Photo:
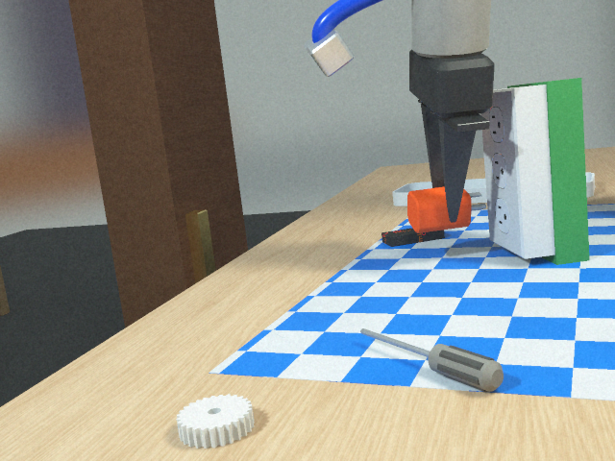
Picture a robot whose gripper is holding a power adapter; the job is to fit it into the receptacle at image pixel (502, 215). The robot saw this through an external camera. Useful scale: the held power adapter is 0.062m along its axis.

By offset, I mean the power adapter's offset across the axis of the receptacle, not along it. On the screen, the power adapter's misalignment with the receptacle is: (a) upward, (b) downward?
(a) upward

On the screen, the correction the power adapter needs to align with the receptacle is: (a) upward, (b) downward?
(b) downward

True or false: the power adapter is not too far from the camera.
False

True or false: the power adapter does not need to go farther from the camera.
True

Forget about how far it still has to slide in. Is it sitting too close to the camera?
No

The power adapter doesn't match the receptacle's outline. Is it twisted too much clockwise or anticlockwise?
clockwise
